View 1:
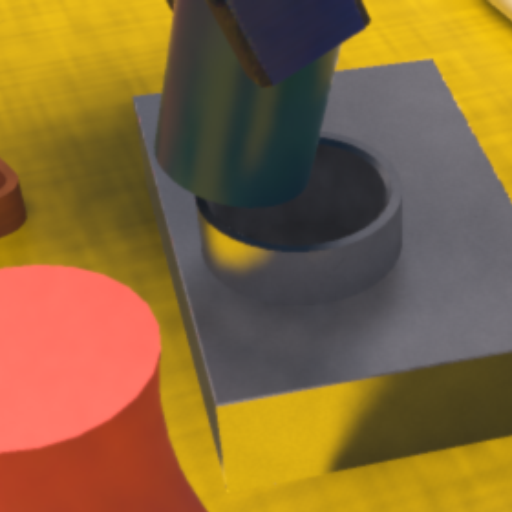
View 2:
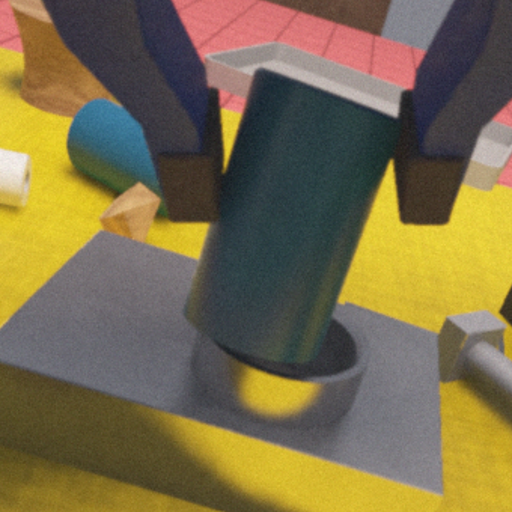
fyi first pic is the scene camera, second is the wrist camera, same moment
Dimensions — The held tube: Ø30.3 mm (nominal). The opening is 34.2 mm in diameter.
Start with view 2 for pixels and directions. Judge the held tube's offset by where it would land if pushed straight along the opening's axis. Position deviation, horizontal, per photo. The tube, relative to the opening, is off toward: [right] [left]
Left

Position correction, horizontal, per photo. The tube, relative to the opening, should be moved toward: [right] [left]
Right

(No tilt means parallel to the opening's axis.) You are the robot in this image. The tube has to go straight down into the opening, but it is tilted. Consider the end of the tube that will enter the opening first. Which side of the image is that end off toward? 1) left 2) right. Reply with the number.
1

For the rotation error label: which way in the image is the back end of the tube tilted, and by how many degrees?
Right, 3°

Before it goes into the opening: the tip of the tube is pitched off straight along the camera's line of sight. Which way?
Toward the lens

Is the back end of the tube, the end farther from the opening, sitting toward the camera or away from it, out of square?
Away from it

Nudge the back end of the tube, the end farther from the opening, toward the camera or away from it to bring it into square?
Toward the camera

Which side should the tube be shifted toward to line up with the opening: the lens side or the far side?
the far side
